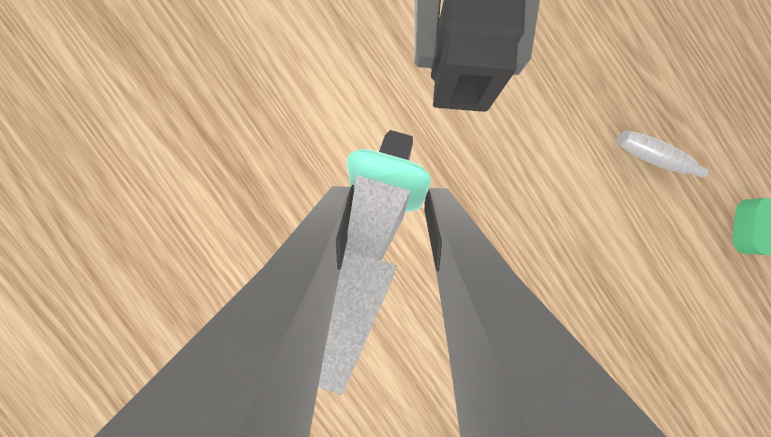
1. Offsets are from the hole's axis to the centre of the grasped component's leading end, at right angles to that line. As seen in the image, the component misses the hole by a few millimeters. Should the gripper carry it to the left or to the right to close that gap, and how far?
To the right, 20.7 mm
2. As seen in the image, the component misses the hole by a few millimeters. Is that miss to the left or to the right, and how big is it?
To the left, 20.7 mm
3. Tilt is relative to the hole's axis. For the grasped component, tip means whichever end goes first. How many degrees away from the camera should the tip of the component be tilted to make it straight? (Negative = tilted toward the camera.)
-15°
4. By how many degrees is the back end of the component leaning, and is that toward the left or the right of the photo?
10°, toward the left.
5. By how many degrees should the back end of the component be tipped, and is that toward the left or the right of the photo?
10°, toward the right.
